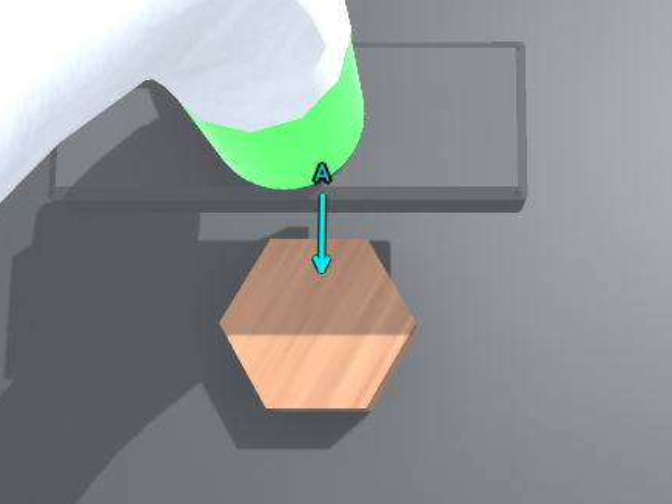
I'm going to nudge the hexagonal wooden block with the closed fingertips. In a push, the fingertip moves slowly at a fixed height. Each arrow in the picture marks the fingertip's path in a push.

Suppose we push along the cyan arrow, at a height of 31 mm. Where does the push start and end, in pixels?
From (322, 195) to (321, 270)

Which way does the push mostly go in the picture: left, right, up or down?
down

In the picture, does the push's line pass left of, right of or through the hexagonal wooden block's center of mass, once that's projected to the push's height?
Through it

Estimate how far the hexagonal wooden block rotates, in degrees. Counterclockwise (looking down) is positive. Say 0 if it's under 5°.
0
